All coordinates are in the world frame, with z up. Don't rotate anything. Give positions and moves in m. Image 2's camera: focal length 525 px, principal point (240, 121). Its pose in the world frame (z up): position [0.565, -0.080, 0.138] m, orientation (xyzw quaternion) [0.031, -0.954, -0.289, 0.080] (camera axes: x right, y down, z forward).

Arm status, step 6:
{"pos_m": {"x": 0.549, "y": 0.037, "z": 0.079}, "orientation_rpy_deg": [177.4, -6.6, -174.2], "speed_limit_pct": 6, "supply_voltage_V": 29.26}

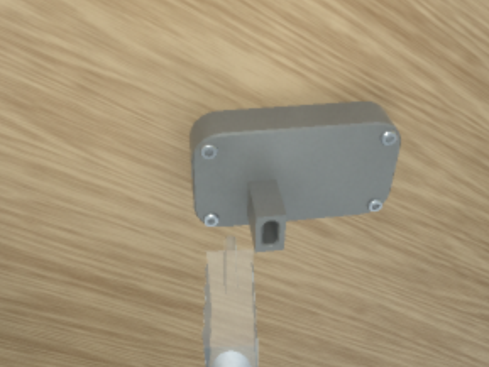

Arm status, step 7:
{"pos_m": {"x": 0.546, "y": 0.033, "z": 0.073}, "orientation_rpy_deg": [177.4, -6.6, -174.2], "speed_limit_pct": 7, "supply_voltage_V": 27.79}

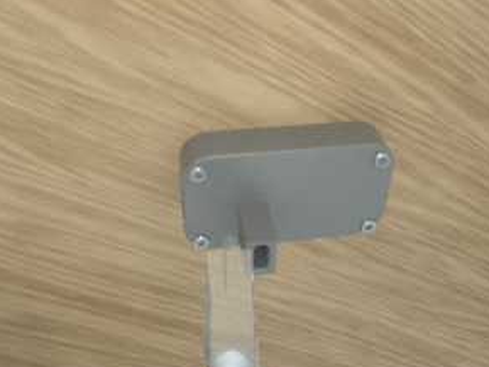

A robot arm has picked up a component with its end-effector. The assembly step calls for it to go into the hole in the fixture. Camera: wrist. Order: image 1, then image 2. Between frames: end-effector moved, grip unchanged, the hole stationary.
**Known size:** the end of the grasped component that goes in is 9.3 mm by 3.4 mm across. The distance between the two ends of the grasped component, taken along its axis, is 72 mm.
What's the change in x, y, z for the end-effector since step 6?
{"x": -0.003, "y": -0.004, "z": -0.006}
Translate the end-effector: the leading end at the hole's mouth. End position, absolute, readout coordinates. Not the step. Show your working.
Now at {"x": 0.546, "y": 0.033, "z": 0.073}
Move by {"x": -0.010, "y": 0.006, "z": 0.000}
x: 0.546 - 0.010 = 0.536
y: 0.033 + 0.006 = 0.039
z: 0.073 + 0.000 = 0.073
Final answer: {"x": 0.536, "y": 0.039, "z": 0.073}
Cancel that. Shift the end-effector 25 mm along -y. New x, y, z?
{"x": 0.546, "y": 0.008, "z": 0.073}
